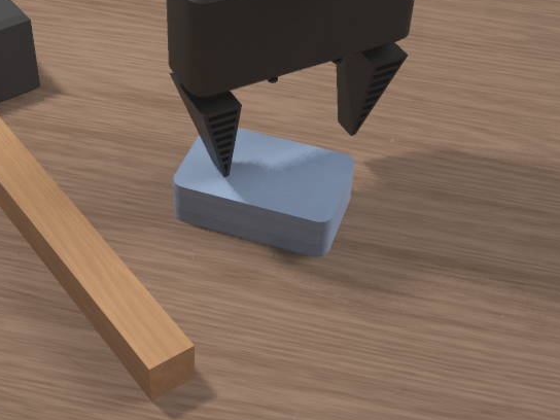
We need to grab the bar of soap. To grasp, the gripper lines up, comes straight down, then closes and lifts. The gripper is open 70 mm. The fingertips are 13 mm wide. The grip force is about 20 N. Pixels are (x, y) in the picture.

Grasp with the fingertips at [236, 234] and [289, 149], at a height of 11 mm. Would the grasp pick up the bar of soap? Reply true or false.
true
